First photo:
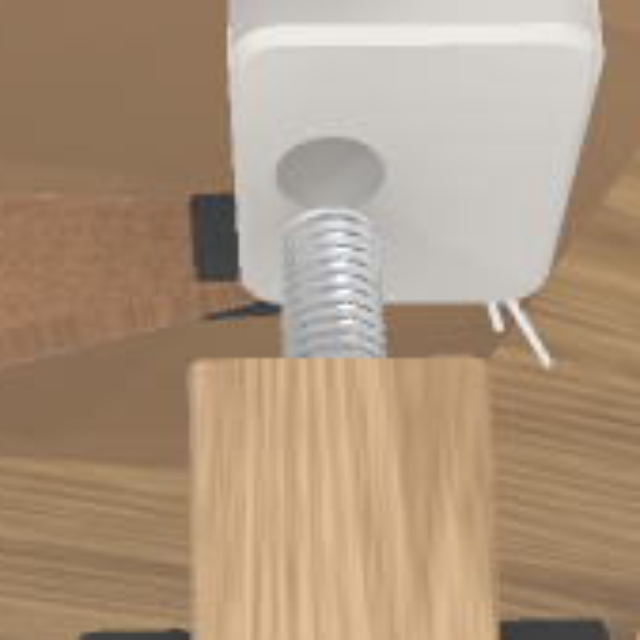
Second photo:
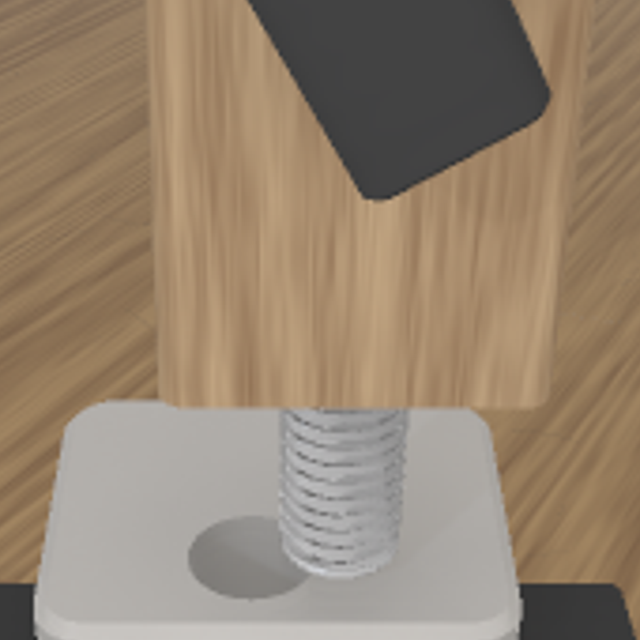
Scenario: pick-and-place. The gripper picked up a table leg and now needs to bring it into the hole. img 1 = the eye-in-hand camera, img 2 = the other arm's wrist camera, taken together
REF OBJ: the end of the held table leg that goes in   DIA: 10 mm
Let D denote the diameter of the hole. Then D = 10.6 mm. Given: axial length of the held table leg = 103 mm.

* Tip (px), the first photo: [330, 236]
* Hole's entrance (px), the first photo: [330, 175]
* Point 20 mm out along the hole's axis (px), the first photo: [335, 356]
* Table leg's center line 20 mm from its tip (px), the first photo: [335, 412]
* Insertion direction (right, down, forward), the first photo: [-0.02, -0.93, 0.38]
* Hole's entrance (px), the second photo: [251, 556]
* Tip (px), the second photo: [339, 542]
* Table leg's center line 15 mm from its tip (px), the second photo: [345, 390]
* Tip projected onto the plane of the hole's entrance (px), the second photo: [339, 555]
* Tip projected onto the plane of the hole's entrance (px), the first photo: [330, 223]
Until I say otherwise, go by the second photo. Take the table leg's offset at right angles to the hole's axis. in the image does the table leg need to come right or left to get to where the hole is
left
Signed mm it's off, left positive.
-7.2 mm
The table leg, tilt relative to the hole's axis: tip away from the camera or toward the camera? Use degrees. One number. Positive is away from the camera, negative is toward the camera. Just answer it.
0
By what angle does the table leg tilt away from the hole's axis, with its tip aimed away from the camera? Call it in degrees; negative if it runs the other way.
0
